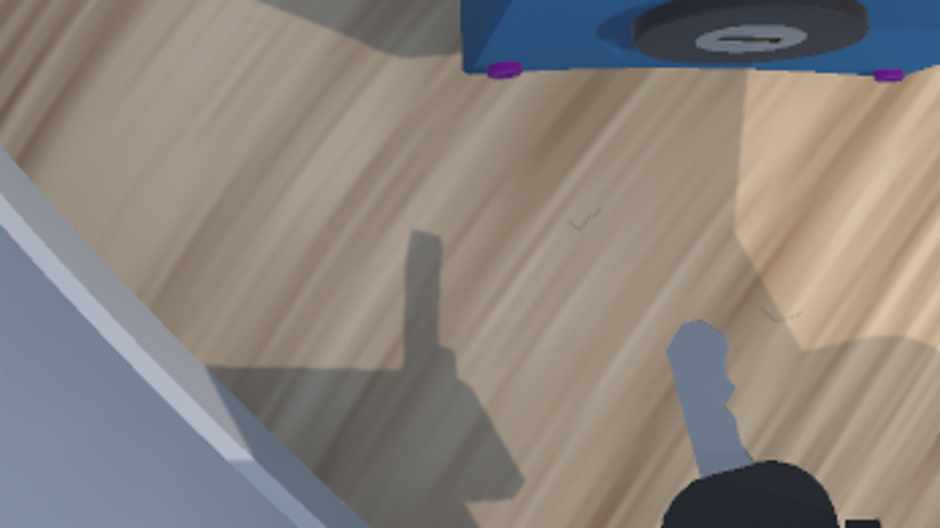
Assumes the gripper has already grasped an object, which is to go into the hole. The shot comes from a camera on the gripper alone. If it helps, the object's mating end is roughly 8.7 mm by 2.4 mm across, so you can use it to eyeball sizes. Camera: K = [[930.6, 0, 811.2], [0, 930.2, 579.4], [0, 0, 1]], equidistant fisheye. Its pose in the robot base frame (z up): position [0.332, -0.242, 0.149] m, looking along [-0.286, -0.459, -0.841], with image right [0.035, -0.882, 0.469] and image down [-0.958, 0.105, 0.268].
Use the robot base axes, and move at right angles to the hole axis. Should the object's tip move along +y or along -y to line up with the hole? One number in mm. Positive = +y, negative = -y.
-6.7

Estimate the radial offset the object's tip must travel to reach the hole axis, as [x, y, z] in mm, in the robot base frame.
[0.7, -6.7, 10.7]

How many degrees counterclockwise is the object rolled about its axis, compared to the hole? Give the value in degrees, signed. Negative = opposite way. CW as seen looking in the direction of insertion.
29

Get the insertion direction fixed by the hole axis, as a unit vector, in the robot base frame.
[0.99, 0.10, 0.00]

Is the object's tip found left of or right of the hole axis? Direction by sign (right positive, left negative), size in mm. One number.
-10.4

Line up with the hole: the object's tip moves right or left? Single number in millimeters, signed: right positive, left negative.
10.4

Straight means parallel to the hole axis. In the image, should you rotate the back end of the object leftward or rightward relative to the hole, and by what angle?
Leftward, 11°

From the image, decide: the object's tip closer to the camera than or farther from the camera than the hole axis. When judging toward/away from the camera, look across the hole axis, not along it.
Farther

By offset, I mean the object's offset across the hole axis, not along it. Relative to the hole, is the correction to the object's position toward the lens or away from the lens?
Toward the lens

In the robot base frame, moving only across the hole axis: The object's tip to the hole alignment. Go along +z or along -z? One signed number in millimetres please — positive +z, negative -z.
10.7

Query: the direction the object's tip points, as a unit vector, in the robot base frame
[0.96, 0.23, -0.17]
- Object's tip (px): [691, 322]
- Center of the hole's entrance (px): [750, 39]
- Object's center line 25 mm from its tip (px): [736, 490]
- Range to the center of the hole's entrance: 13.0 cm

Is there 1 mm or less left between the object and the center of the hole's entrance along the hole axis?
No
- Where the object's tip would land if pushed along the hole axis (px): [674, 56]
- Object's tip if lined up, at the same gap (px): [767, 319]
